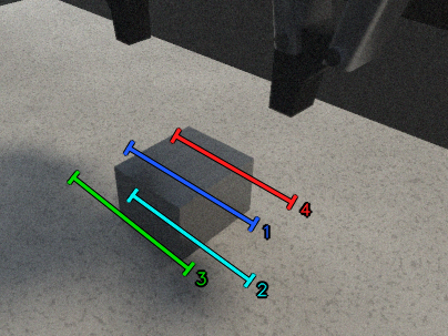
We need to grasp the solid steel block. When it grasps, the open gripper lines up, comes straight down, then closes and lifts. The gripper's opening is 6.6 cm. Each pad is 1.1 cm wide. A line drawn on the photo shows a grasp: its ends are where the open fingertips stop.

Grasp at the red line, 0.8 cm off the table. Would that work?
No.
